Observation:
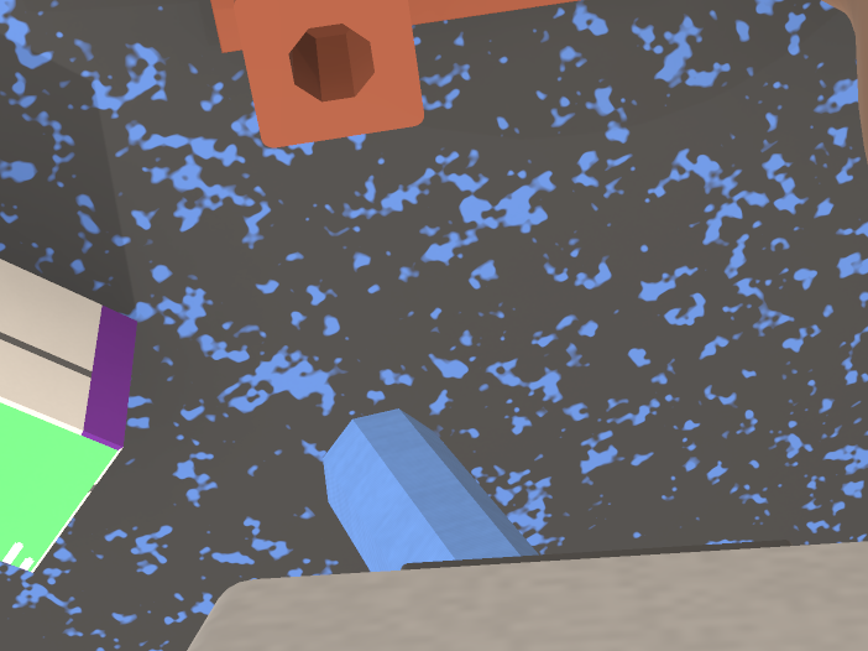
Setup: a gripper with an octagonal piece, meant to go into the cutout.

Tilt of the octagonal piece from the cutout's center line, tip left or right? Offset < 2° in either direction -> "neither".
left
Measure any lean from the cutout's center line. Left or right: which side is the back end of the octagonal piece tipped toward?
Right
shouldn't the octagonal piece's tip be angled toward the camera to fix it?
yes
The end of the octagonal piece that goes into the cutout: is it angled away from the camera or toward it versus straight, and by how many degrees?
Away from the camera, 14°
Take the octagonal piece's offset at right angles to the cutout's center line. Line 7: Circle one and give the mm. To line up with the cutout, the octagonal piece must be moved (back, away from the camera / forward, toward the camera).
Forward, toward the camera, 0.7 mm
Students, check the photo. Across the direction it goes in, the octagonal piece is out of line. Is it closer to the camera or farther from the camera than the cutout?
Farther
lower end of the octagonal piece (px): (381, 466)
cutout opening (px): (332, 63)
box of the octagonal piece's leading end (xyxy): [323, 410, 437, 522]
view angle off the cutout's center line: 24°
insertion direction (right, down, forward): [-0.18, -0.51, 0.84]
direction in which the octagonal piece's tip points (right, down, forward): [-0.39, -0.25, 0.89]
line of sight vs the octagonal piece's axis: 29°
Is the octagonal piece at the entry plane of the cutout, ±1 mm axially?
no
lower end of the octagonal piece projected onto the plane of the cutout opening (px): (333, 68)
